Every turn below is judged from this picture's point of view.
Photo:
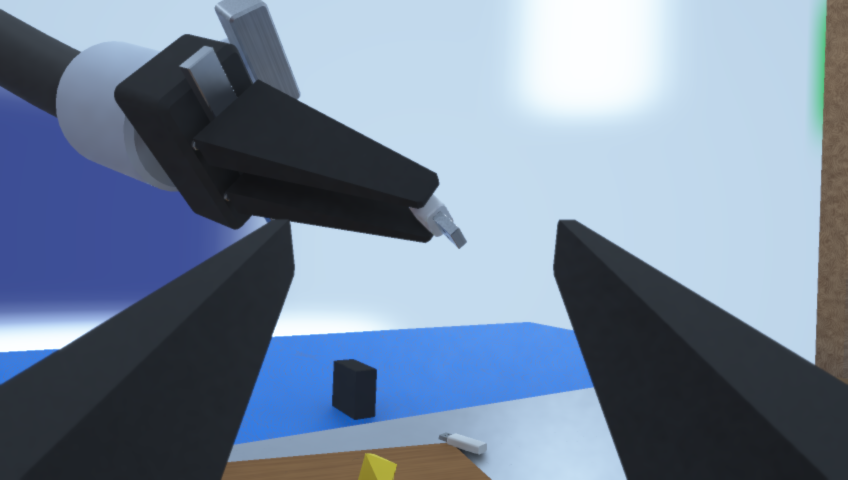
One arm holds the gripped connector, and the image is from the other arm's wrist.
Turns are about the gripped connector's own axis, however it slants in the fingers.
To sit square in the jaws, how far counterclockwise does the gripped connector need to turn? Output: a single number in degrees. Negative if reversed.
-15
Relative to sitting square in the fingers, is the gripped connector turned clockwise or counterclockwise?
counterclockwise
